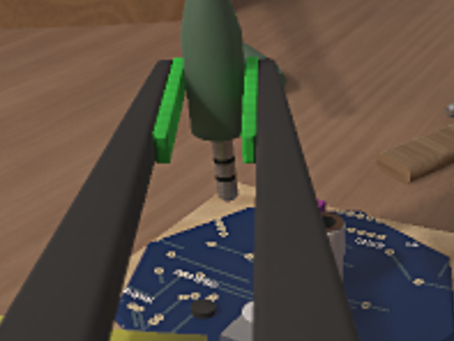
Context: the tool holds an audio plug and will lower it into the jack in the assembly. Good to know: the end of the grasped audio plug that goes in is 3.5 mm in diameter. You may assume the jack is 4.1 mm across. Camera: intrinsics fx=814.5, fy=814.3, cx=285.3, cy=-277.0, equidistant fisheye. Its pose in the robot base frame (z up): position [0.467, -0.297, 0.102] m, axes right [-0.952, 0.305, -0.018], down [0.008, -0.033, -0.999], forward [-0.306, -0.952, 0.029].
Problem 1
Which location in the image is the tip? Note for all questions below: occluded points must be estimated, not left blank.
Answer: (228, 197)

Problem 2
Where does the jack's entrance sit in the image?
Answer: (324, 222)

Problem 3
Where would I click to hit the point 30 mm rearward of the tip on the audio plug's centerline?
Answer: (211, 39)

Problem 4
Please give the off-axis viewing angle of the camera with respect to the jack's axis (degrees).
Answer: 57°

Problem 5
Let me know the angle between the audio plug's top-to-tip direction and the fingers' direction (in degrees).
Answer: 91°

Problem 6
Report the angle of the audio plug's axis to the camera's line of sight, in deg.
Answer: 58°

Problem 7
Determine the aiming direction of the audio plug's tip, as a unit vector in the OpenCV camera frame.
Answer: [0.07, 1.00, -0.01]

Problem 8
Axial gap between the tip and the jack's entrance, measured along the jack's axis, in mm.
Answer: 3.7 mm

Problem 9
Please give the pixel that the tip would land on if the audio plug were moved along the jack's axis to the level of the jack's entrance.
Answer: (229, 214)

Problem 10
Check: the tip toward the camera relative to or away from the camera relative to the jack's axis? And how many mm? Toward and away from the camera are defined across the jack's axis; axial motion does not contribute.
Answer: Away, 3.1 mm

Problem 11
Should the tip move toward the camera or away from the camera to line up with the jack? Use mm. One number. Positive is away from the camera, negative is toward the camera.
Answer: -3.1

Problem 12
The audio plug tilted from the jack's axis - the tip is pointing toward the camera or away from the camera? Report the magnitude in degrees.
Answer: Away, 1°

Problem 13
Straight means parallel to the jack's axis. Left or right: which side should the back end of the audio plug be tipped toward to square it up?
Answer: Right

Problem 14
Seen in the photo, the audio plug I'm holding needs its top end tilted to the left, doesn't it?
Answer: No

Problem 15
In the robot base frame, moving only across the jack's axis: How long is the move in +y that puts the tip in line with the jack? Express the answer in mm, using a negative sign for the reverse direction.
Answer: 7.5

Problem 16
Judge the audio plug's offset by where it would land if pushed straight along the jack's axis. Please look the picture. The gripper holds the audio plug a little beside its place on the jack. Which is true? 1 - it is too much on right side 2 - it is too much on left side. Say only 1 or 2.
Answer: 2

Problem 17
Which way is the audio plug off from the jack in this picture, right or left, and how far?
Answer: Left, 15.9 mm

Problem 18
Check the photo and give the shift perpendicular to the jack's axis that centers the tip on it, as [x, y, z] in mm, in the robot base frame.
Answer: [-14.3, 7.5, 0.0]

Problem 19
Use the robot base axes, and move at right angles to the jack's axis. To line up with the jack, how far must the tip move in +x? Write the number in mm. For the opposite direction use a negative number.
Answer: -14.3
